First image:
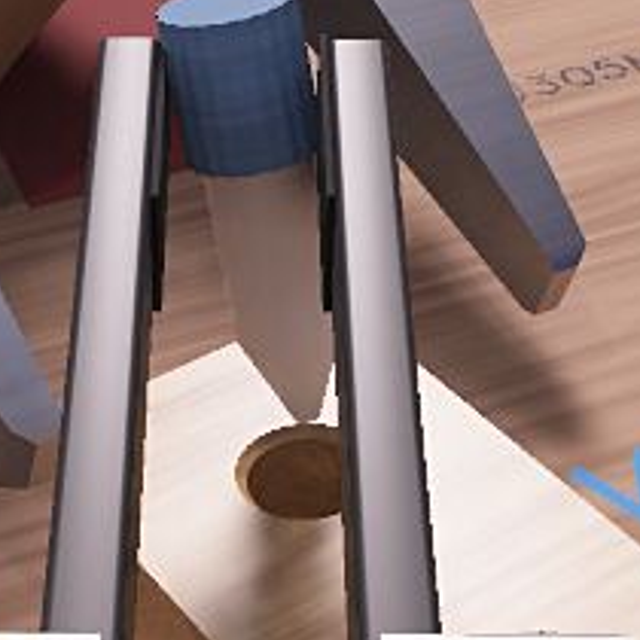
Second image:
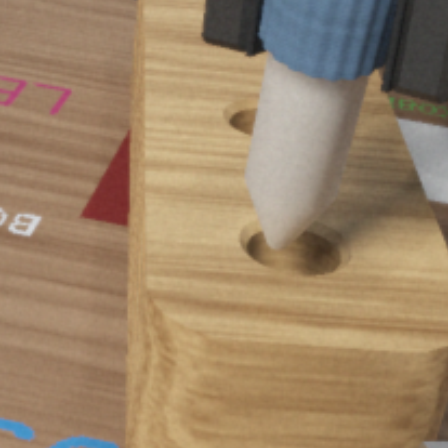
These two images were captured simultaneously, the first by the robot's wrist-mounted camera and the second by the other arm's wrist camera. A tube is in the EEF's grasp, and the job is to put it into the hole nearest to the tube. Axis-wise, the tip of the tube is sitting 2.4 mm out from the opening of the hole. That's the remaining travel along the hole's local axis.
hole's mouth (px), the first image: (306, 470)
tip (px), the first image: (307, 416)
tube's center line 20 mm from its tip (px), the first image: (268, 221)
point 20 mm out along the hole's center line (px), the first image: (295, 292)
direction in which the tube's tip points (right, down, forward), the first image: [0.18, 0.95, 0.27]
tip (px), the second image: (277, 242)
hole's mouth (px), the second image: (295, 244)
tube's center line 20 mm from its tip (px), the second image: (310, 98)
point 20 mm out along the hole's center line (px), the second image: (326, 83)
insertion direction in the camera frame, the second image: [-0.11, 0.80, 0.59]
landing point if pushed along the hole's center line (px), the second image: (274, 259)
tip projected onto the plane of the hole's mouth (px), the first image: (308, 436)
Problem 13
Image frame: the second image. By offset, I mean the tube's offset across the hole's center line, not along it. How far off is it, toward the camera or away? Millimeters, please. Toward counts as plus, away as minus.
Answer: +4.2 mm
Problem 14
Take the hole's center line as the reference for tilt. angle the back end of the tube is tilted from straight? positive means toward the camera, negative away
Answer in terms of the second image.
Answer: +13°
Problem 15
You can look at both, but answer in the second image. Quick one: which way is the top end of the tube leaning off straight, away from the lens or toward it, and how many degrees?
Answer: Toward the lens, 13°
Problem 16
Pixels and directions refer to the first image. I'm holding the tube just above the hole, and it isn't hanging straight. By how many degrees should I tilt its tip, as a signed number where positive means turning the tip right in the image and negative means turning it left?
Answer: -7°
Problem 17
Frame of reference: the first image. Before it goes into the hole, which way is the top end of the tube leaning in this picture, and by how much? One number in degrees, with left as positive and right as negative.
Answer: 7°
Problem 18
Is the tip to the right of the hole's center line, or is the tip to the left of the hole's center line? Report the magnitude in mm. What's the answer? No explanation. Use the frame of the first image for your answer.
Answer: 0.4 mm right
